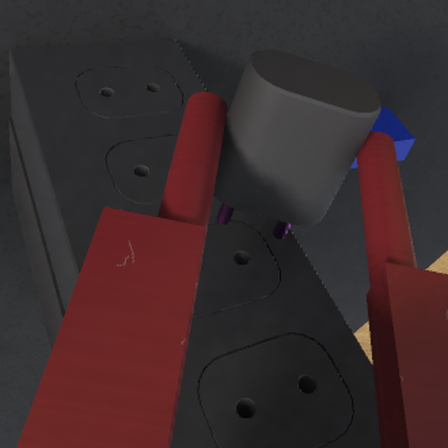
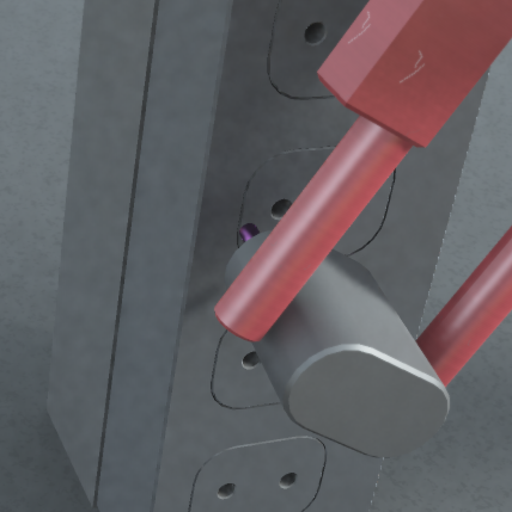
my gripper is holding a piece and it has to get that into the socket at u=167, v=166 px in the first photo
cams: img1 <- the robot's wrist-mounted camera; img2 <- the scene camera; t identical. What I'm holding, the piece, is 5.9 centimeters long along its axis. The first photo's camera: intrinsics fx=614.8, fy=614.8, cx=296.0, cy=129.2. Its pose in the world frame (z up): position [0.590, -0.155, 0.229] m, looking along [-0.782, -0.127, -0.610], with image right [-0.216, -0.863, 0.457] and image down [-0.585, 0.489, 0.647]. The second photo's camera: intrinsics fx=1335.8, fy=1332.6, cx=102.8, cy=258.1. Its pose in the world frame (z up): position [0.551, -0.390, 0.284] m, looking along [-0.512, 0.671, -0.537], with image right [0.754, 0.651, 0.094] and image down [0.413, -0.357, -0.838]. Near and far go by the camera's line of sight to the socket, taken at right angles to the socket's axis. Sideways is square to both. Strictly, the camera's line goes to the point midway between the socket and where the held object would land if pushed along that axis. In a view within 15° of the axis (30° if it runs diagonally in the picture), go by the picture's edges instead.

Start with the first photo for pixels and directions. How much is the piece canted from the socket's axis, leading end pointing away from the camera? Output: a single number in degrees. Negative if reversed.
-4
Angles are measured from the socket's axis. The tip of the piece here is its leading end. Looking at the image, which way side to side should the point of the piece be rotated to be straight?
Right
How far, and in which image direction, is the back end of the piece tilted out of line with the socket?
6° to the right
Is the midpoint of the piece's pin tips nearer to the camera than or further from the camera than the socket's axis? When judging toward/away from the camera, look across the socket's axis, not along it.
Nearer
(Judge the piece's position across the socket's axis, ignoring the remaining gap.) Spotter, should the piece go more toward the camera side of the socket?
No
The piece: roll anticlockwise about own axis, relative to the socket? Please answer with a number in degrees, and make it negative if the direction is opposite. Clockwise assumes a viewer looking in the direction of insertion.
-29
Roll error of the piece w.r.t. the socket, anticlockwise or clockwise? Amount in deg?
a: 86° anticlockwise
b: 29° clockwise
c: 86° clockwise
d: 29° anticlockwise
b
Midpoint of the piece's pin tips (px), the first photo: (250,228)
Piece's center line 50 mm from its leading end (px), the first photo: (305,106)
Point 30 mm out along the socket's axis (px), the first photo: (178,101)
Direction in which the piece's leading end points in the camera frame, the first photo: [-0.35, 0.77, 0.54]
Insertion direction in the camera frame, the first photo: [-0.25, 0.75, 0.61]
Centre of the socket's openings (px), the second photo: (285,355)
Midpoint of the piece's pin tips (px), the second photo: (278,245)
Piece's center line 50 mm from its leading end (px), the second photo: (353,377)
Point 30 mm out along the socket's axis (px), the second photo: (338,429)
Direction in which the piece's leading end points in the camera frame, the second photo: [-0.20, -0.55, 0.81]
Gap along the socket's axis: 7.9 mm
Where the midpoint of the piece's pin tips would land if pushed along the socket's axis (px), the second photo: (264,228)
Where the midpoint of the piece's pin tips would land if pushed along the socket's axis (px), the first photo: (245,243)
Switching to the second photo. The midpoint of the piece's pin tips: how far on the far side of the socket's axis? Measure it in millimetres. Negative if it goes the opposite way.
-39.9
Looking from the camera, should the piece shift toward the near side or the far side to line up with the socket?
Far side
